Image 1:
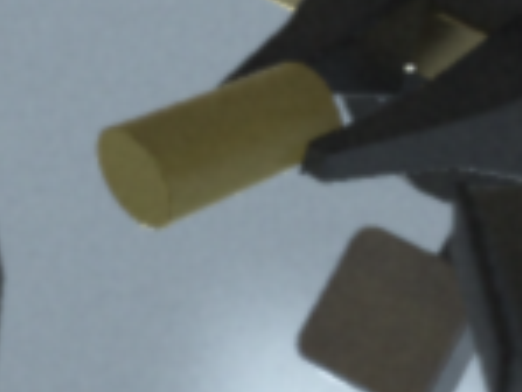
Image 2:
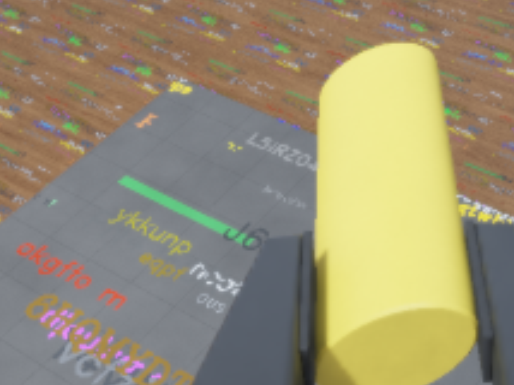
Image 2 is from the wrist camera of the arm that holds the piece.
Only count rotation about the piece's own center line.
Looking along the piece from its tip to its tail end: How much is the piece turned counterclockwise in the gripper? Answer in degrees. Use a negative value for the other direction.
-30
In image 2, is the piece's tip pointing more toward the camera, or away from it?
away
